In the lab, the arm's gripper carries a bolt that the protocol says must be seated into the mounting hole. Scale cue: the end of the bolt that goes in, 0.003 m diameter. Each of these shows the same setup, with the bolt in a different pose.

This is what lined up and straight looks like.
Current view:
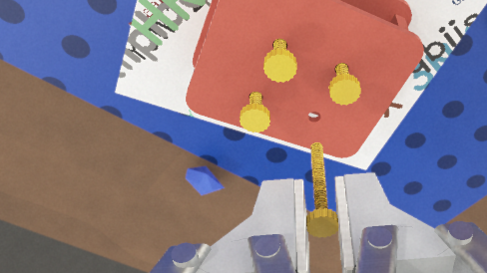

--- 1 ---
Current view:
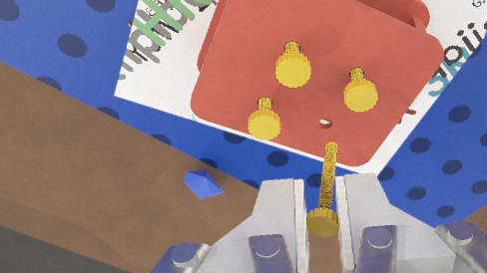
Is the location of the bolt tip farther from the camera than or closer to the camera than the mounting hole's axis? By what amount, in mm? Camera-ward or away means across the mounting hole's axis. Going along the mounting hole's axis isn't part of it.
4 mm farther
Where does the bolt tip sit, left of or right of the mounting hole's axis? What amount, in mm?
1 mm right
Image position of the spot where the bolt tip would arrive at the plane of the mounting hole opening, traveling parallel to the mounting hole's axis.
[330, 134]

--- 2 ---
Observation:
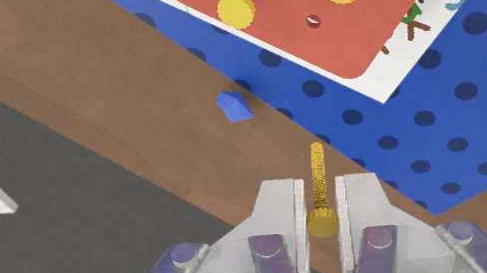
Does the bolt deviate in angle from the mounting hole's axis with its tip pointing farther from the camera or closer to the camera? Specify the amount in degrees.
6° farther
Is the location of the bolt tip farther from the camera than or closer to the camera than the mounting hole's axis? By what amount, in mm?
26 mm farther
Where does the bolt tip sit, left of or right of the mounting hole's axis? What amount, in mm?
6 mm right
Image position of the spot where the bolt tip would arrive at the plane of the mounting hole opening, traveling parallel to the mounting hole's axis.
[322, 112]

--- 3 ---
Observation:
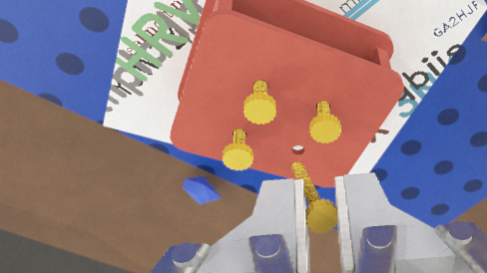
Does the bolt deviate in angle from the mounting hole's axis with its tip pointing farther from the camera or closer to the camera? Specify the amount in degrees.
19° farther
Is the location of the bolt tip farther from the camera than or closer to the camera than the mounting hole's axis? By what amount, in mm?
2 mm closer
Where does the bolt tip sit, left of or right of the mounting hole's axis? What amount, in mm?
0 mm
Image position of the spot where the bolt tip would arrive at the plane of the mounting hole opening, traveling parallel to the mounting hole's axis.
[296, 145]

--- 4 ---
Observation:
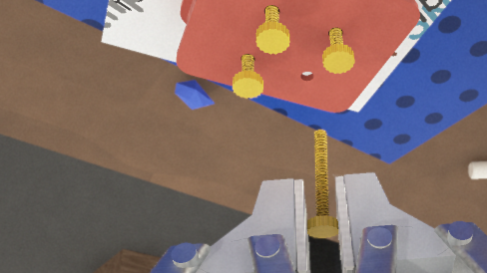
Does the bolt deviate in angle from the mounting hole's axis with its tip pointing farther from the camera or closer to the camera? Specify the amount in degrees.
3° closer
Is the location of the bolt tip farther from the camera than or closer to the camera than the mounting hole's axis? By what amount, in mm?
1 mm closer
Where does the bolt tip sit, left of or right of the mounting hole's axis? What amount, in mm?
2 mm right
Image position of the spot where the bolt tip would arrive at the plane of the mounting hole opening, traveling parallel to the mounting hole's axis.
[315, 72]

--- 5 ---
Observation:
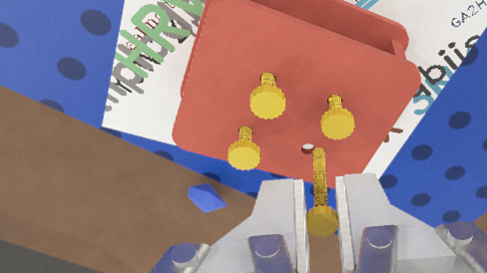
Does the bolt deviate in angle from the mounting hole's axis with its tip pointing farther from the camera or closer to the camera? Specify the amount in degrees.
6° farther
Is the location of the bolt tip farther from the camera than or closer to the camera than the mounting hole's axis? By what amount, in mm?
1 mm farther
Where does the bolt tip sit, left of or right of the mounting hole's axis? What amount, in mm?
3 mm right
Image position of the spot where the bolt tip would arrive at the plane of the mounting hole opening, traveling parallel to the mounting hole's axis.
[318, 151]

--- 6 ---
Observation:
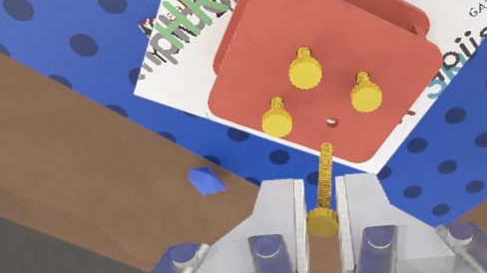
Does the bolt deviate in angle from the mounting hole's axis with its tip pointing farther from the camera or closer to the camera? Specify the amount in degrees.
1° farther
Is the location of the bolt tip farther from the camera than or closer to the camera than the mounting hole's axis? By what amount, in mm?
3 mm closer
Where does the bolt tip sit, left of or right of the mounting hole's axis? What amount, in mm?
2 mm left
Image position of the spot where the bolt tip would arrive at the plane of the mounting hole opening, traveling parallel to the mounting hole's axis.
[323, 115]

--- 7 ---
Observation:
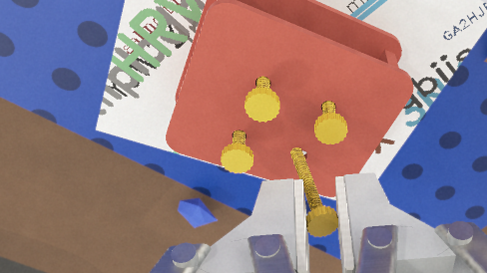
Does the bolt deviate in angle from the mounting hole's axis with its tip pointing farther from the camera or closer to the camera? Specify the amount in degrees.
1° farther
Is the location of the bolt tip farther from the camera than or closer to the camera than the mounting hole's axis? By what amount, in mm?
2 mm closer
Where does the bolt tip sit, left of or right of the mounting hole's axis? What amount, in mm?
1 mm left
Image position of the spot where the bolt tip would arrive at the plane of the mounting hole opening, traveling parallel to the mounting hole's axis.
[296, 150]
